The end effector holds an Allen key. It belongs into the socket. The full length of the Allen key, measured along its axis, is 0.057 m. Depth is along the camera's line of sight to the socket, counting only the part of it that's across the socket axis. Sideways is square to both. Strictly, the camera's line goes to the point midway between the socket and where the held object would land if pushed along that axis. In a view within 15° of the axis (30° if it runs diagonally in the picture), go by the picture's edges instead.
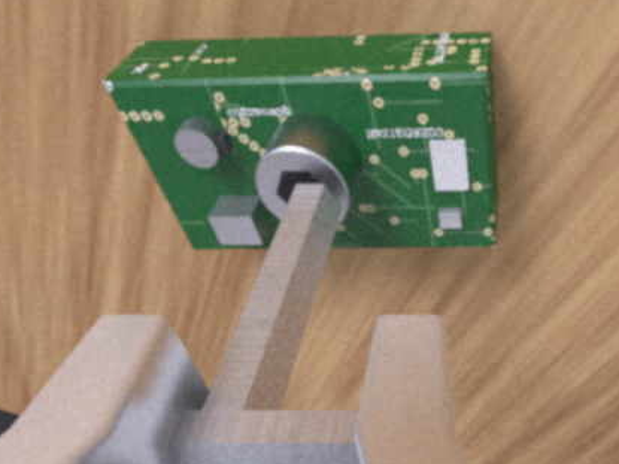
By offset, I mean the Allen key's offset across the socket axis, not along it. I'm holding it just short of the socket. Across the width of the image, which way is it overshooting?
To the right.

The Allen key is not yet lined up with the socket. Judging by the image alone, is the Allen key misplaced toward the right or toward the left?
Toward the right

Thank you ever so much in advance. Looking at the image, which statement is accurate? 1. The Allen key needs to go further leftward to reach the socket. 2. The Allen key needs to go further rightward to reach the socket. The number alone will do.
1

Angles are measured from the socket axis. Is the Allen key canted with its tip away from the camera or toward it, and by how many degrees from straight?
Tip away from the camera, 2.1°

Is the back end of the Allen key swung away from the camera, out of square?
No

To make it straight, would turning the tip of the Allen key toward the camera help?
Yes
